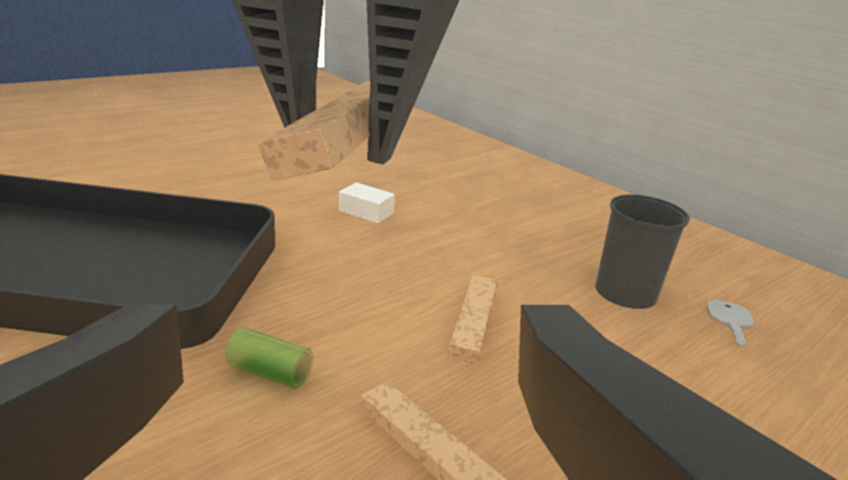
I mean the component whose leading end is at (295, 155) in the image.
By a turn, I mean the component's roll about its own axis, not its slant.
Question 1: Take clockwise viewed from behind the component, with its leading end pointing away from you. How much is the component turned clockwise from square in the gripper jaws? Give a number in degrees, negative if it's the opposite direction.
21

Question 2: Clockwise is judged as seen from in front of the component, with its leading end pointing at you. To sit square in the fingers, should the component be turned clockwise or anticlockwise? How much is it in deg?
clockwise, 21 deg
